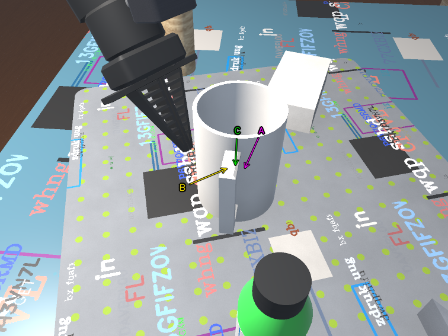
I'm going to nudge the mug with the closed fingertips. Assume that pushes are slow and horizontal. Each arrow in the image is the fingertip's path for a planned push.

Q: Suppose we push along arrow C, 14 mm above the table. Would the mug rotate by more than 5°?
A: No
